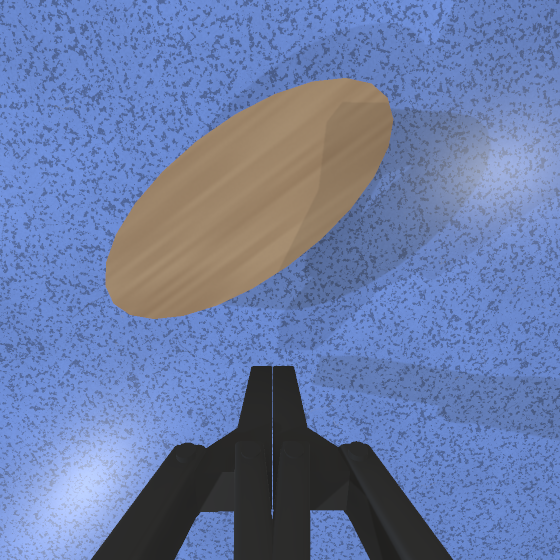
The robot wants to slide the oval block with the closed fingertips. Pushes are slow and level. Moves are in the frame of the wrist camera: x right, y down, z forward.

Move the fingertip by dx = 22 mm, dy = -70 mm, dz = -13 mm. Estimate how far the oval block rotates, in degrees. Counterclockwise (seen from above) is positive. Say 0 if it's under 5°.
20

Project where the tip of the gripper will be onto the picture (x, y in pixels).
(341, 171)

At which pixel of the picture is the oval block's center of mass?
(247, 206)
